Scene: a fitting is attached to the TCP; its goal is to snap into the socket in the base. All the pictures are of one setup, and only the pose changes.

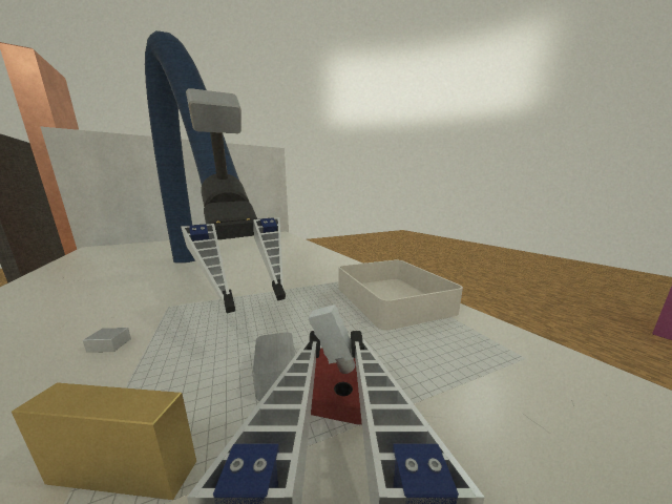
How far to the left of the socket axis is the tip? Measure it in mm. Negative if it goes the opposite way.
-3.1
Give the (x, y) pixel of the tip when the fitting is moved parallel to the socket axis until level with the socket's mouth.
(347, 387)

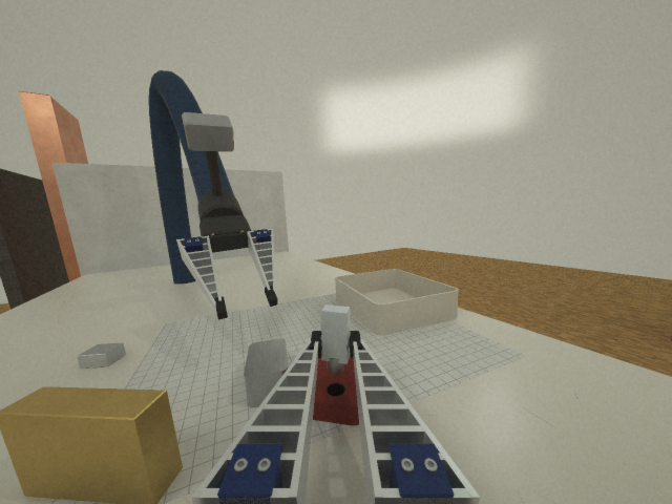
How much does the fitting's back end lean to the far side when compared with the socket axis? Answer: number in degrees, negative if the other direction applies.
-5
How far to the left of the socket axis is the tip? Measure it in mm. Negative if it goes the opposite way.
-0.8
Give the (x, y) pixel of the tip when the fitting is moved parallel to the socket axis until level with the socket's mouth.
(336, 385)
